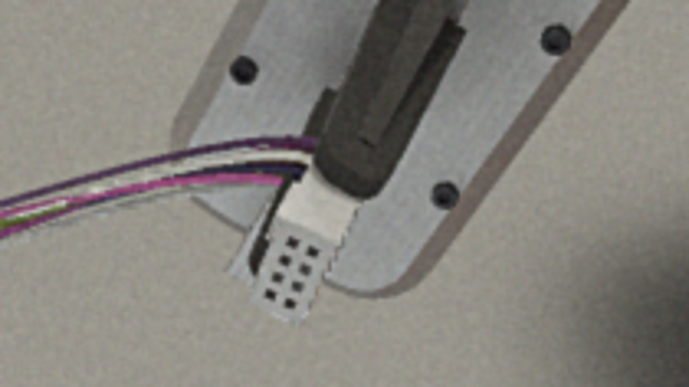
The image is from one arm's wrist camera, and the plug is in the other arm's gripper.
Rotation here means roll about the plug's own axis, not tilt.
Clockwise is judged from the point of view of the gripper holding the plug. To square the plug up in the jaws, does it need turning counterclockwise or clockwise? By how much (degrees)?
counterclockwise, 9°
